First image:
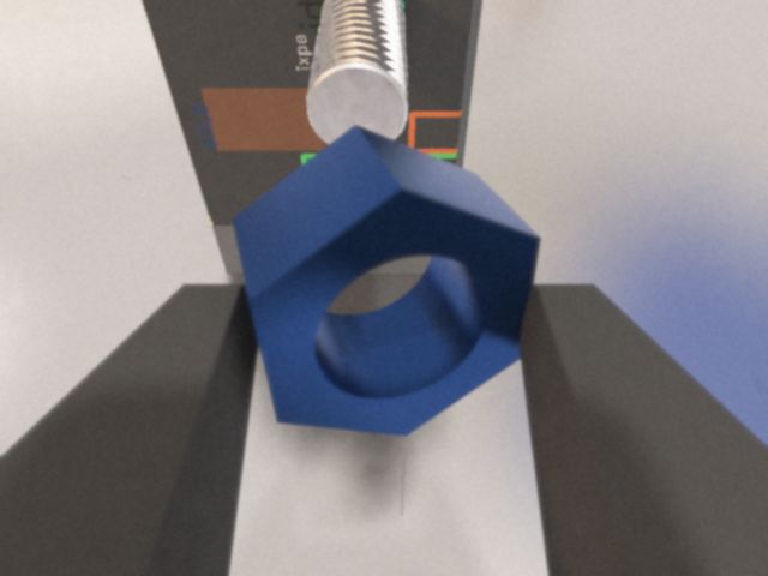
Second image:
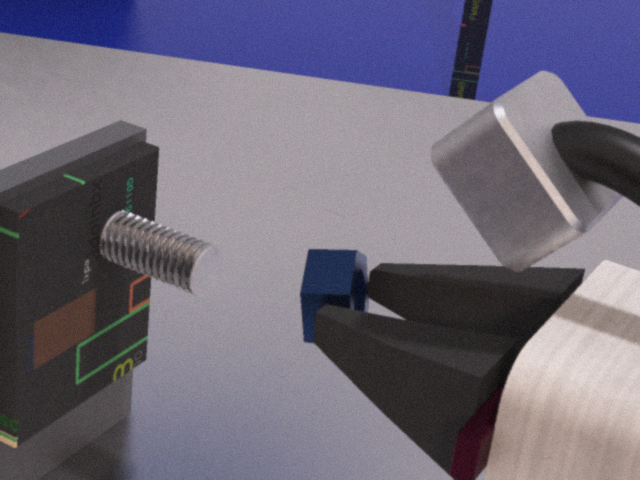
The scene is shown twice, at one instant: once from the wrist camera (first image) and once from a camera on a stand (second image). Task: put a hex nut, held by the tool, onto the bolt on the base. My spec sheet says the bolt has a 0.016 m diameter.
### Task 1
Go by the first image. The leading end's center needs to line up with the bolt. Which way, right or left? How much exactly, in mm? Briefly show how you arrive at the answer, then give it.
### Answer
Leading end at [363, 254], bolt at [357, 112]
Gap along the axis ≈ 33.5 mm
Pushed straight on, it lands at [370, 93]
Its miss has a component of 11.9 px right
Scale that way ≈ 6.68 px/mm
Offset = 11.9 / 6.68 = 1.8 mm
So: 1.8 mm left
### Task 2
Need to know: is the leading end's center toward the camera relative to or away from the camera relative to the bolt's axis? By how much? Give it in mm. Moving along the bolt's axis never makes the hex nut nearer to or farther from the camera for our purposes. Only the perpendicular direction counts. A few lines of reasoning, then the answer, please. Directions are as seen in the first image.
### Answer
The first image: leading end at [363, 254], bolt at [357, 112]
The second image: leading end at [311, 297], bolt at [207, 271]
Let g be the gap along the axis, d the offset away from the first image's camera, and s the offset to the right in the first image
s ≈ 1.8 mm
In the first image it looks 14.7 mm out along the axis: 0.53 g + 0.85 d - 0.02 s = 14.7
In the second image it looks 29.5 mm out along the axis: 0.88 g + 0.22 d + 0.42 s = 29.5
Solving: g = 33.6 mm, d = -3.6 mm
So: 3.6 mm toward
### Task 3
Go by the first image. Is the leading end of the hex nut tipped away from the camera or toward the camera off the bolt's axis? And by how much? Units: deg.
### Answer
13° away
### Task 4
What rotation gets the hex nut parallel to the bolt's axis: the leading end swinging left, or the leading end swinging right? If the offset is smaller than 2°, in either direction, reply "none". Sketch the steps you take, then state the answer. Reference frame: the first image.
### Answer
Leading end at [363, 254]
10 mm back along its center line: [392, 309]
If it were straight, that would be at [360, 327]
The difference has a component of 30.3 px right
At about 10.33 px/mm, that's 30.3 / 10.33 = 2.9 mm
Its back end leans asin(2.9 / 10) = 17° that way, so its leading end points left
So: right
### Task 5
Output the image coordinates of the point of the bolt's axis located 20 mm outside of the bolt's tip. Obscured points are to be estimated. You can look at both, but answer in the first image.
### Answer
[351, 197]
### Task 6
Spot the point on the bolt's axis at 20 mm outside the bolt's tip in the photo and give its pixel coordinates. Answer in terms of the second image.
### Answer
[265, 294]
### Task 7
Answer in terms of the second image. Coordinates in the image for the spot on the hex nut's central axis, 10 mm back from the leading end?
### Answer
[347, 298]
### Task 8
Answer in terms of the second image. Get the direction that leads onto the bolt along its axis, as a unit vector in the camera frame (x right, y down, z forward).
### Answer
[-0.86, -0.31, 0.41]
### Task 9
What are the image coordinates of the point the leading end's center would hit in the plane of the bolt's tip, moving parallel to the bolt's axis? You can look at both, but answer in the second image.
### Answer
[212, 259]
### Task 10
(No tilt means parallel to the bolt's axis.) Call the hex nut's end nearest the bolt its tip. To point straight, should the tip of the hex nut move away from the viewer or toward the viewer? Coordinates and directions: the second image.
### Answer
away
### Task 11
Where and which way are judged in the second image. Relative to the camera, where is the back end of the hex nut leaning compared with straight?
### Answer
Away from the camera
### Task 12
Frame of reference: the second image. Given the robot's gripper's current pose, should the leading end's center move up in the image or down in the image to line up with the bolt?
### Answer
down
